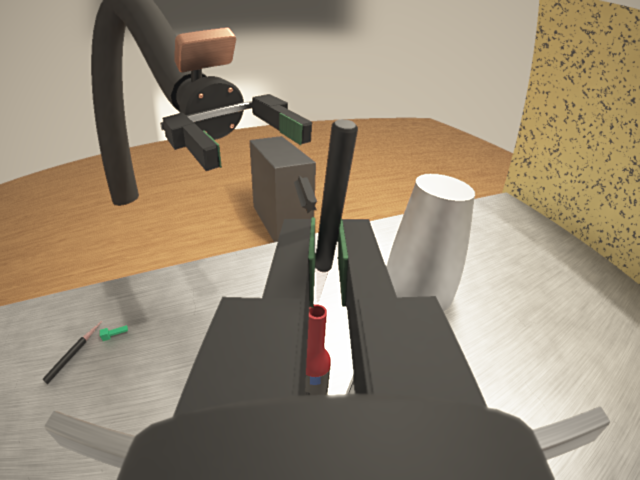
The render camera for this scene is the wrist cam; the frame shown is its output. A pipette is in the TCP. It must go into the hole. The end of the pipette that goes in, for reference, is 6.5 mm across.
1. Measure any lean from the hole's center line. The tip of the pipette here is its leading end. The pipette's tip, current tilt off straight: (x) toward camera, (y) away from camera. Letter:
y
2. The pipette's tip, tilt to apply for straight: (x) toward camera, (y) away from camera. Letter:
x
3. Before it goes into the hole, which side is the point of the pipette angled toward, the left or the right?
It's angled toward the left.
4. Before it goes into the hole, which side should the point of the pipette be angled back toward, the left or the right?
It should be angled back toward the right.
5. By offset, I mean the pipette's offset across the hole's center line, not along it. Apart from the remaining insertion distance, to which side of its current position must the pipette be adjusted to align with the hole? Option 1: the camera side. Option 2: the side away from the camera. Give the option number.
2
